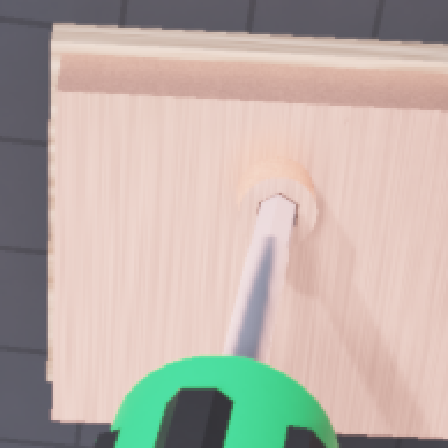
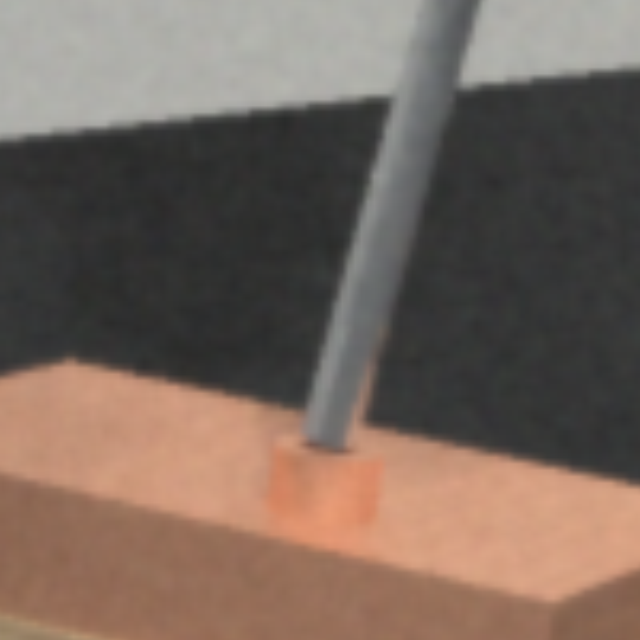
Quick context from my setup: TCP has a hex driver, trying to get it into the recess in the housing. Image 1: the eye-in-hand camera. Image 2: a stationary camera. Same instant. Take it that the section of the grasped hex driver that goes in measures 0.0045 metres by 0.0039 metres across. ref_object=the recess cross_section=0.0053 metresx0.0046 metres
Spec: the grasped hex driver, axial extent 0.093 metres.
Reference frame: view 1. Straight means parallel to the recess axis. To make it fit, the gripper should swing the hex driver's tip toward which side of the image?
Left
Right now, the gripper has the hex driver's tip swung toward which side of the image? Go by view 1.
Right
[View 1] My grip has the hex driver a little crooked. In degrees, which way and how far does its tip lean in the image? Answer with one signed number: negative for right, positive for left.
-8.9°
